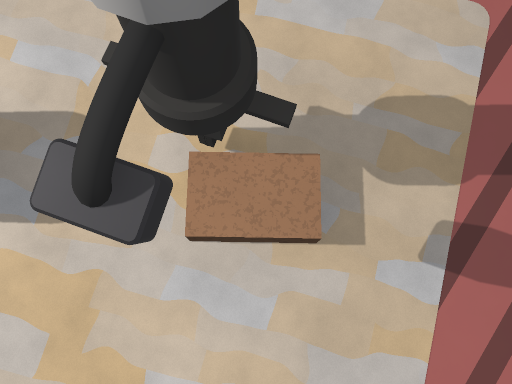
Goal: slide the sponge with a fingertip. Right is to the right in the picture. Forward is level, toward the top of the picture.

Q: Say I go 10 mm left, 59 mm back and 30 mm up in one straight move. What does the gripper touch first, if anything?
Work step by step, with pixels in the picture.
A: Path of the gripper's tip: (211, 134) to (189, 206)
Height above the table: 12 mm to 42 mm
After 9 mm, a finger hits the sponge at (210, 152).
Answer: The sponge
